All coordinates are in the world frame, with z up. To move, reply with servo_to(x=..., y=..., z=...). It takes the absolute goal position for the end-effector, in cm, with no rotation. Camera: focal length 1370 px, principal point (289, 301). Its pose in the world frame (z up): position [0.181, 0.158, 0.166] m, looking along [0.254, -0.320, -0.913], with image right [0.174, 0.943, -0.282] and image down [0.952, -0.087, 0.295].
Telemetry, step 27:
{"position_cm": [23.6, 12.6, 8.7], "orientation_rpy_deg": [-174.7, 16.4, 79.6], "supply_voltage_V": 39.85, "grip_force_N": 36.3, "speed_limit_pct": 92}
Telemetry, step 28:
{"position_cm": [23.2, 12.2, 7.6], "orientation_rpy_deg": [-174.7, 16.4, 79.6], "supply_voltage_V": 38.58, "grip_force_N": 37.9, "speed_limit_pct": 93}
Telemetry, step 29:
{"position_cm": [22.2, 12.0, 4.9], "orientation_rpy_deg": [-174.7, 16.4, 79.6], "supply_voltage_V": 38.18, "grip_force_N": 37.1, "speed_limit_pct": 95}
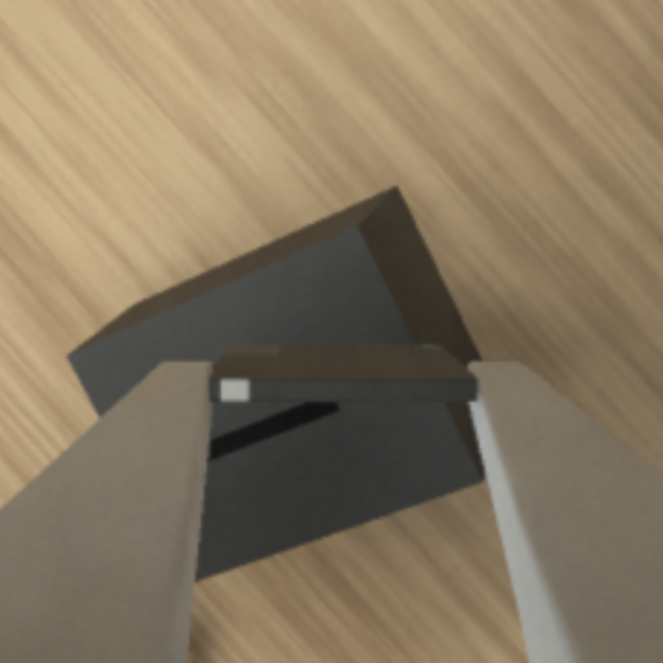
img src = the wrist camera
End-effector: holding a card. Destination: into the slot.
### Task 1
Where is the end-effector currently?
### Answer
[22.2, 12.0, 4.9]
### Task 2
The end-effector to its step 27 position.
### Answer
servo_to(x=23.6, y=12.6, z=8.7)
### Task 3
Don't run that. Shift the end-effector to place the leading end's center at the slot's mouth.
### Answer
servo_to(x=23.3, y=10.6, z=4.4)
